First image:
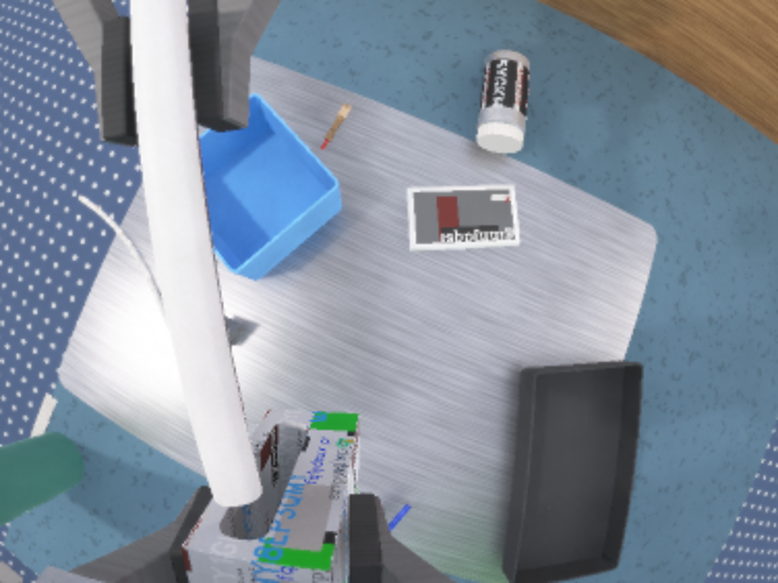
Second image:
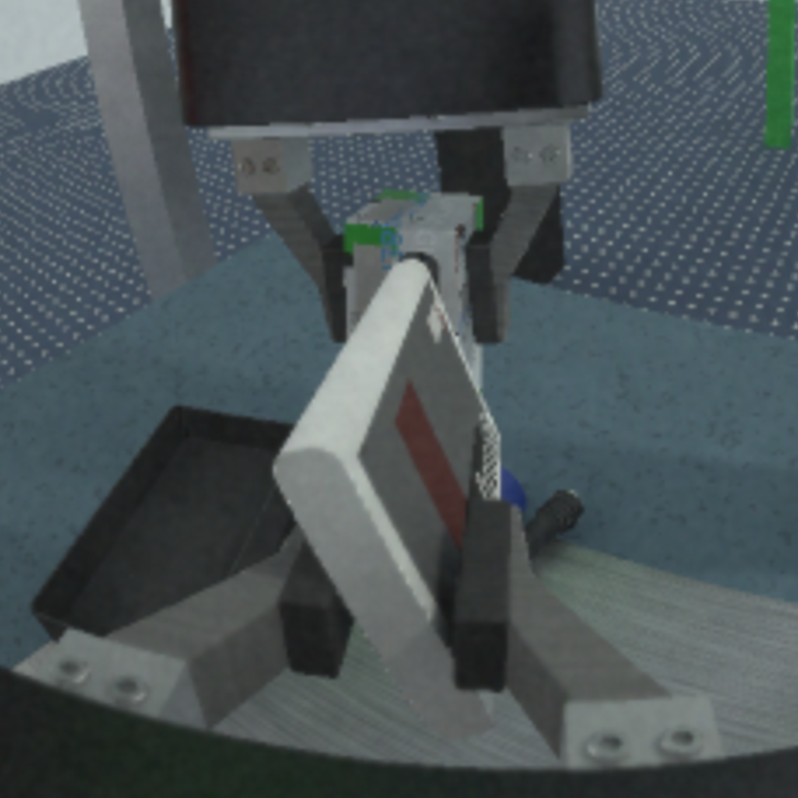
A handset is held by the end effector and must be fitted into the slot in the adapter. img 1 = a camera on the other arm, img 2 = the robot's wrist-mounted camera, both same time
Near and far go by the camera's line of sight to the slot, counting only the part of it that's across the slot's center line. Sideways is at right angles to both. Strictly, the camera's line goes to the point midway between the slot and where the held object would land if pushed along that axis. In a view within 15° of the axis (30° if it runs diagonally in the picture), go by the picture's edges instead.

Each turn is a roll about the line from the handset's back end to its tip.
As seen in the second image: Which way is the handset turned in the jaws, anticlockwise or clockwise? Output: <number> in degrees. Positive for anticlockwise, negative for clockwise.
+22.1
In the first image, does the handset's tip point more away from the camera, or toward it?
Away
